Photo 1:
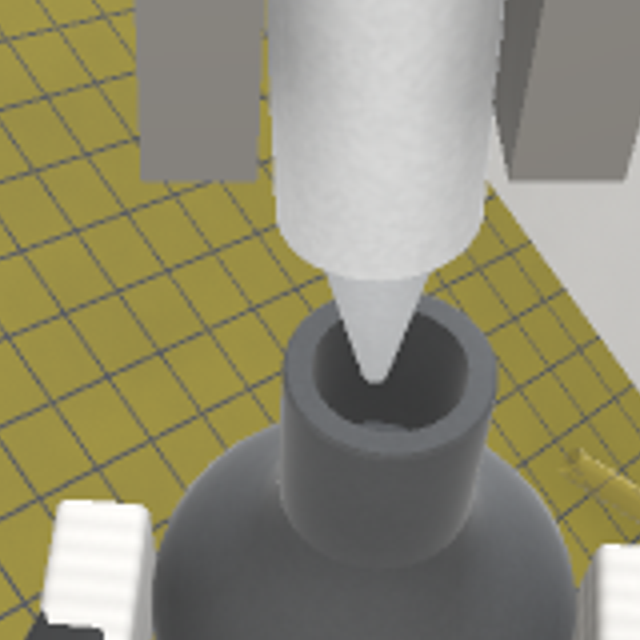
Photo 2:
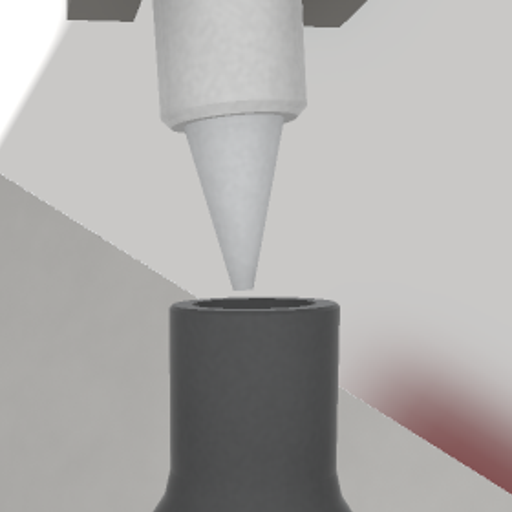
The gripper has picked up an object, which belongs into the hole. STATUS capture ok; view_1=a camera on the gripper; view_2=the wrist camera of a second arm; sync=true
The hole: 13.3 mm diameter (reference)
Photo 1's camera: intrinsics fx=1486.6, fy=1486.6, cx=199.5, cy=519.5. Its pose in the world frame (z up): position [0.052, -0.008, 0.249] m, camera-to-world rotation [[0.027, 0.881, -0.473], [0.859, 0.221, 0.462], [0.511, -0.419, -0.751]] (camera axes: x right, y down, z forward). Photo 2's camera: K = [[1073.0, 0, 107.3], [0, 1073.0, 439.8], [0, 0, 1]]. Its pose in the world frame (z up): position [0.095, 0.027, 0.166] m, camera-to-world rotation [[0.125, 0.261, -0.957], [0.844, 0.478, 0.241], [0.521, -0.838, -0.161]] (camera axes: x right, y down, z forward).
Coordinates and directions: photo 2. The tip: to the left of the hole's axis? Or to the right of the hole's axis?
left
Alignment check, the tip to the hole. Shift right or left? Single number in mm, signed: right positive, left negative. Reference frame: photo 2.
1
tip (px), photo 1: (374,372)
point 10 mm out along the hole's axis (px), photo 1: (400,291)
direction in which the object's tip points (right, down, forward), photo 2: [0.08, 0.99, 0.14]
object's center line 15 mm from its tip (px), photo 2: (235,145)
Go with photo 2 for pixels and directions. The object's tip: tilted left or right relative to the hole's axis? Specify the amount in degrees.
4 degrees right
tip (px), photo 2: (243,290)
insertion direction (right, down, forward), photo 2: [0.02, 0.98, 0.21]
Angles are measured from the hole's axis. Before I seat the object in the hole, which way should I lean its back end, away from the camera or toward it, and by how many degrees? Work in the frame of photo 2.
Toward the camera, by 4 degrees.
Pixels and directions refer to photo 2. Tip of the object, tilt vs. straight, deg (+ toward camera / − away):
4°
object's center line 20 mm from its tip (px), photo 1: (379,189)
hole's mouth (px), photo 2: (253,303)
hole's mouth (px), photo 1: (390,368)
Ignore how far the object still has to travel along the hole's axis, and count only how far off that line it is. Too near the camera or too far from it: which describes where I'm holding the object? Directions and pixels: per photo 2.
Too near the camera.
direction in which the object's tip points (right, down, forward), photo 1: [0.08, 0.59, 0.81]
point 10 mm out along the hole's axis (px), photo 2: (254,208)
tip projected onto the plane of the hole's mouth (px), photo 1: (373,384)
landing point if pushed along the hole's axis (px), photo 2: (243,305)
